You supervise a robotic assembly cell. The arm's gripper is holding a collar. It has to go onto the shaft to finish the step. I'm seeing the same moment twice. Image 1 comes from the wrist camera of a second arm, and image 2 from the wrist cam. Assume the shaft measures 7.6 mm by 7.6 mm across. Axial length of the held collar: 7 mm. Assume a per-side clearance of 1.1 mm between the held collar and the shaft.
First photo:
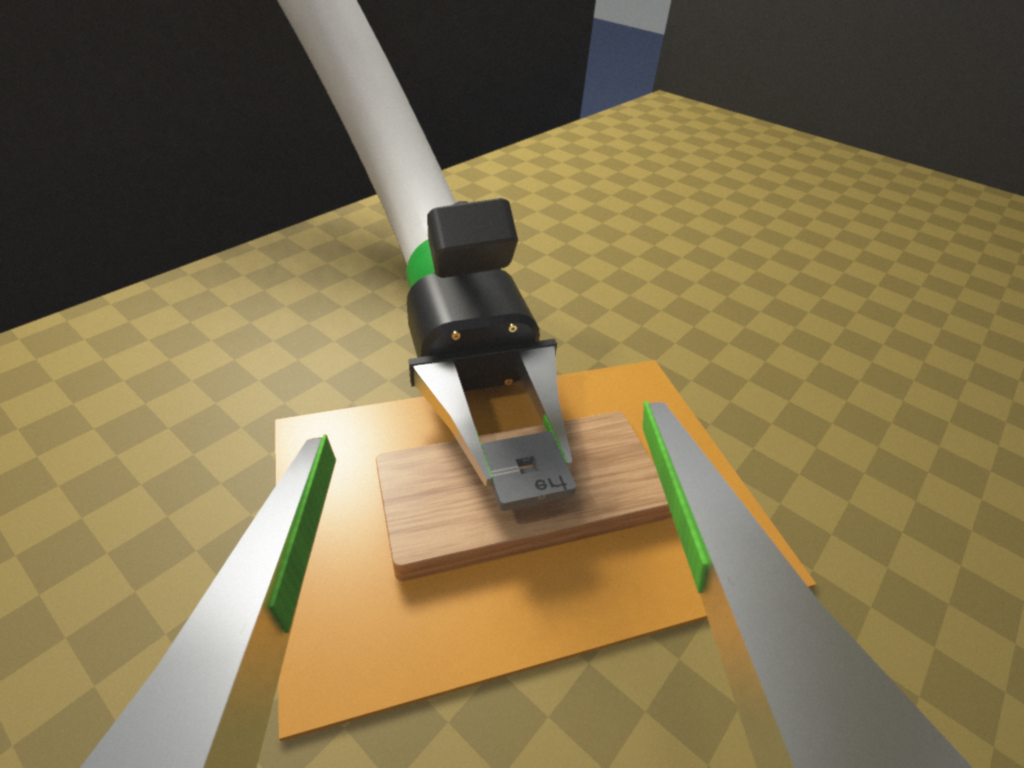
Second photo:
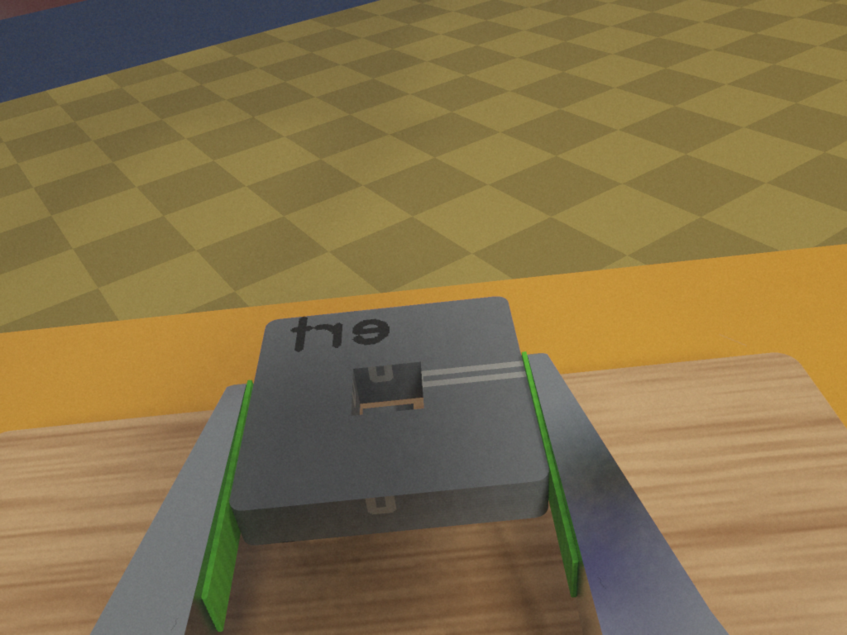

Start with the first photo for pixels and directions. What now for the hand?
It's lined up and straight, so slide it straight on.
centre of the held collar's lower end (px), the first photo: [526, 473]
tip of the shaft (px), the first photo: [527, 473]
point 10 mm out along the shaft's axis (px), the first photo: [529, 461]
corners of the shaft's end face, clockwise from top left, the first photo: [518, 469], [532, 466], [537, 478], [523, 481]
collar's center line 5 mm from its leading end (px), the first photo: [527, 467]
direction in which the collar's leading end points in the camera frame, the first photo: [-0.06, 0.73, 0.68]
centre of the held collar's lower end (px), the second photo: [393, 423]
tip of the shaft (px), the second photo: [388, 424]
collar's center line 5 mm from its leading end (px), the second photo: [388, 398]
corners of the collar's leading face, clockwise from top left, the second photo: [275, 353], [507, 329], [551, 517], [241, 548]
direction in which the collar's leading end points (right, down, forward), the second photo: [0.10, 0.80, 0.59]
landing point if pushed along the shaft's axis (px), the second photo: [393, 424]
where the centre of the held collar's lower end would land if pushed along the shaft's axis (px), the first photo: [526, 473]
